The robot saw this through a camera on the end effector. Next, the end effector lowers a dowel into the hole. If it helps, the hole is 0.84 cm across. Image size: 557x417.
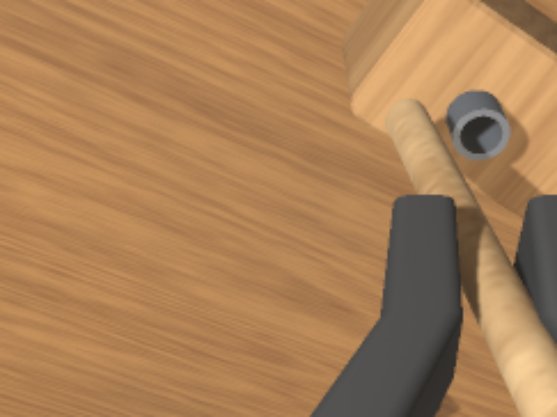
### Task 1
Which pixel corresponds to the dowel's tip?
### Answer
(406,118)

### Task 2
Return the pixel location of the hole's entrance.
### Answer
(481,135)

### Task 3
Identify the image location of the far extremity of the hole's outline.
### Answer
(486,152)

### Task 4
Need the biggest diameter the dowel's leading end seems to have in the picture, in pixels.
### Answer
43

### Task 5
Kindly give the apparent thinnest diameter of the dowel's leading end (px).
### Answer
37

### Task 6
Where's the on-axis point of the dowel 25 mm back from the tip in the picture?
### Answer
(442,188)

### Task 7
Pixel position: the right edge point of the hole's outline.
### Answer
(502,128)

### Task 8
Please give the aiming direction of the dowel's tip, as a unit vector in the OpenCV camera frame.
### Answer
[-0.20, -0.54, 0.82]

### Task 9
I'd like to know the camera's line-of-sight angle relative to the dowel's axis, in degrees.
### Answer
31

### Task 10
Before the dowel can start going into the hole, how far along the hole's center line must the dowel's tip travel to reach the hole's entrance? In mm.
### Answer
5.3 mm

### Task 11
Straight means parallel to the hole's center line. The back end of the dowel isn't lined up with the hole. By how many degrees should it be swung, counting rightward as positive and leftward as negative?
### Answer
-7°

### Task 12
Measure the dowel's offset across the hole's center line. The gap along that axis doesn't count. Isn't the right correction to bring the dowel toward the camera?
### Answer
No

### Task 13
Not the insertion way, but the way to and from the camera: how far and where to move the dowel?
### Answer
11.7 mm farther from the camera

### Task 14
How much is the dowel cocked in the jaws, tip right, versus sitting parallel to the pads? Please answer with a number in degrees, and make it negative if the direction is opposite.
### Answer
-11

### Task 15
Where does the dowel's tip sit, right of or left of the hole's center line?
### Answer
Left

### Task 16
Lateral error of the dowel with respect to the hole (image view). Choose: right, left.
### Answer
Left
